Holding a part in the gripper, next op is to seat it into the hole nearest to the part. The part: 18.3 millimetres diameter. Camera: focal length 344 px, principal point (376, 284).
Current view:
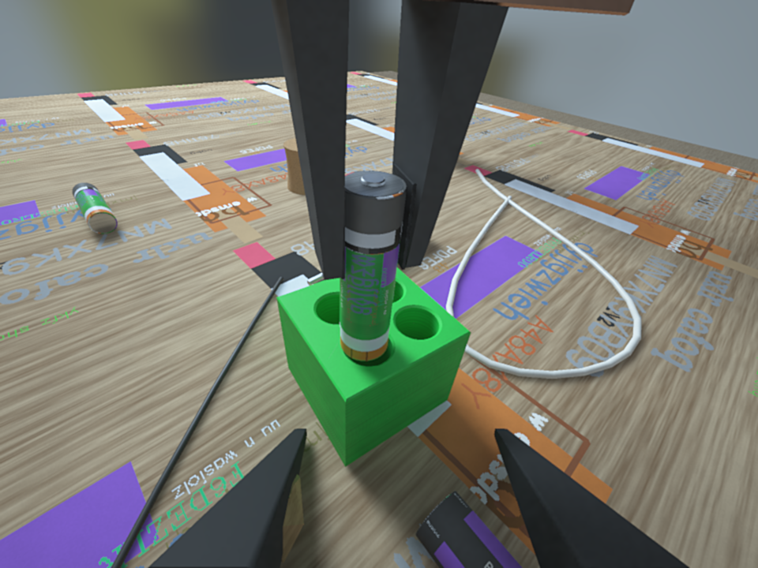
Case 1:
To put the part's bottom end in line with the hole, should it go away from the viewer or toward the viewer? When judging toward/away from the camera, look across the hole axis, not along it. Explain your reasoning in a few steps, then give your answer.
Leading end at (363, 342), hole at (368, 344)
Gap along the axis ≈ 0.1 mm
Pushed straight in, it lands at (363, 342)
Its miss has a component of 1.9 px away from the viewer
Scale that way ≈ 1.99 px/mm
Offset = 1.9 / 1.99 = 1.0 mm
Answer: toward

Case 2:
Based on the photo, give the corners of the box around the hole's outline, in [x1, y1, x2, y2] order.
[344, 327, 392, 364]

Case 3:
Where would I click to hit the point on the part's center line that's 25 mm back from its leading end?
(366, 294)

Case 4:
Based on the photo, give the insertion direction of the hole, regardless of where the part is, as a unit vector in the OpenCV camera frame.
[-0.06, 0.77, 0.64]

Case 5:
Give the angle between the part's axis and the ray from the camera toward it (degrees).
41°

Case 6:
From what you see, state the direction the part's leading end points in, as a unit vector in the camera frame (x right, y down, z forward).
[-0.06, 0.77, 0.64]

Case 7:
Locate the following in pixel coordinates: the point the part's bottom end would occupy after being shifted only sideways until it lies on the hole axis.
(368, 344)
